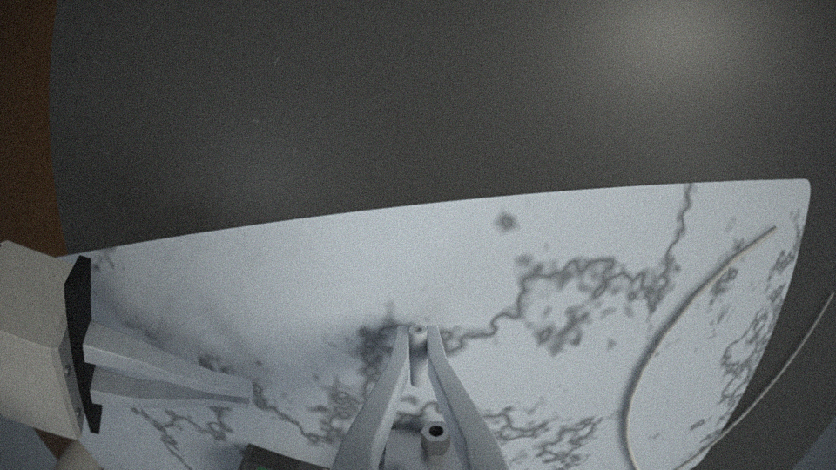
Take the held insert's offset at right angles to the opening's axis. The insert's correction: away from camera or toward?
Away from the camera.
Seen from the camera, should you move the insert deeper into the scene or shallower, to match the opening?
Deeper
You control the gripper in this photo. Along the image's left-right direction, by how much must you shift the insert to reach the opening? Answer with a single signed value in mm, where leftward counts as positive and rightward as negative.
-8 mm
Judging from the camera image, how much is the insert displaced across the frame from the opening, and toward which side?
8 mm toward the left
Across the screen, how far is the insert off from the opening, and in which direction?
8 mm to the left
